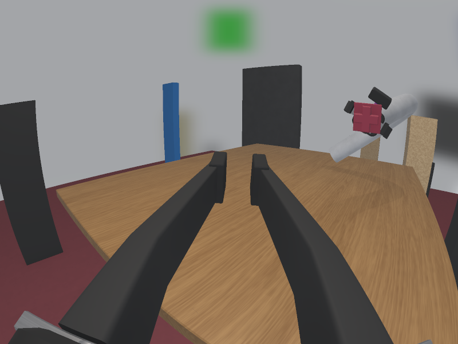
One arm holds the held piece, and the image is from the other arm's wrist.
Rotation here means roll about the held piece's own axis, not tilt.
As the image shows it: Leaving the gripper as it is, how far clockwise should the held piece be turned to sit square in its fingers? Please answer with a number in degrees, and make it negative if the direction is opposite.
26.5
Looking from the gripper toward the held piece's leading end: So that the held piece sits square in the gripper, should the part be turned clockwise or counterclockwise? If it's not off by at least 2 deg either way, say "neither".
Counterclockwise
